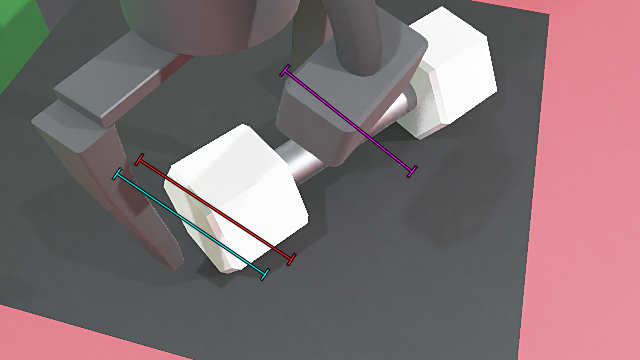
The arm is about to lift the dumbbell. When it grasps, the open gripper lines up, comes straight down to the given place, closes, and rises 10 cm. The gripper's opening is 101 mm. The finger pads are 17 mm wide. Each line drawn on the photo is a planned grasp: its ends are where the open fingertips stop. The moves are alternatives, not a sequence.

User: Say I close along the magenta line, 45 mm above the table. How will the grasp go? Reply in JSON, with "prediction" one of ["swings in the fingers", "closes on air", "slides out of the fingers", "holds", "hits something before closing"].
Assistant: {"prediction": "closes on air"}

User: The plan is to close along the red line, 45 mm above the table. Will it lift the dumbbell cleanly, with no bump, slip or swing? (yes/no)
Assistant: no
